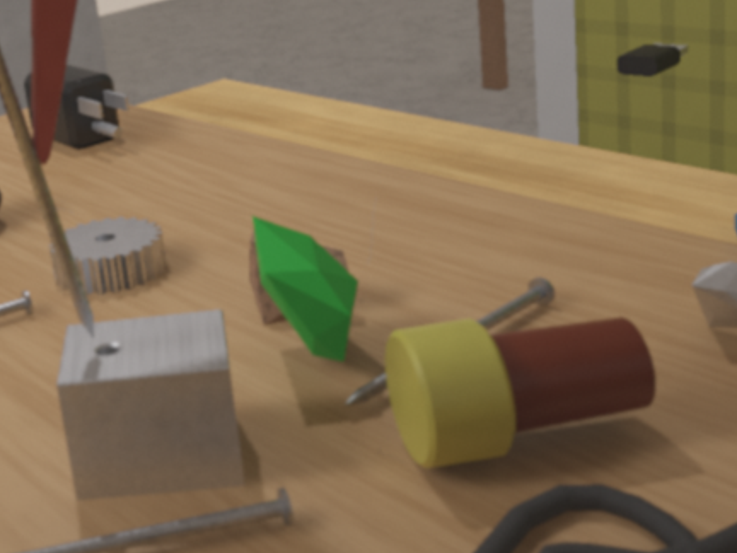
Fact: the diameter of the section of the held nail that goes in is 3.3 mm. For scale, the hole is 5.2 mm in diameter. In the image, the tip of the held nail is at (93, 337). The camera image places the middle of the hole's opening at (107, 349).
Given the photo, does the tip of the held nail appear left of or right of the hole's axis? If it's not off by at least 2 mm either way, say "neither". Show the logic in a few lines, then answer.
Lower end at (93, 337), hole at (107, 349)
Gap along the axis ≈ 3.4 mm
Pushed straight in, it lands at (95, 351)
Its miss has a component of 12.7 px left
Scale that way ≈ 4.66 px/mm
Offset = 12.7 / 4.66 = 2.7 mm
Final answer: Left
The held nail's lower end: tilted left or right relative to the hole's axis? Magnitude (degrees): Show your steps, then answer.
Lower end at (93, 337)
50 mm back along its center line: (18, 123)
If it were straight, that would be at (57, 112)
The difference has a component of 40.1 px left
At about 4.96 px/mm, that's 40.1 / 4.96 = 8.1 mm
Its back end leans asin(8.1 / 50) = 9° that way, so its lower end points right
Final answer: 9° right
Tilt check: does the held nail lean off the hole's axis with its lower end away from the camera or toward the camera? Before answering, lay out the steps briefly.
If it were straight, the held nail would be seen about 65° from end-on
It's seen about 64° from end-on
Its back end leans 65 - 64 = 1° toward the camera, so its lower end points away from the camera
Final answer: Away
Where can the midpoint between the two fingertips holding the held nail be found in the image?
(8, 162)
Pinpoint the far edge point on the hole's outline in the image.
(106, 344)
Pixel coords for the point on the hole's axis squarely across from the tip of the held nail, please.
(105, 334)
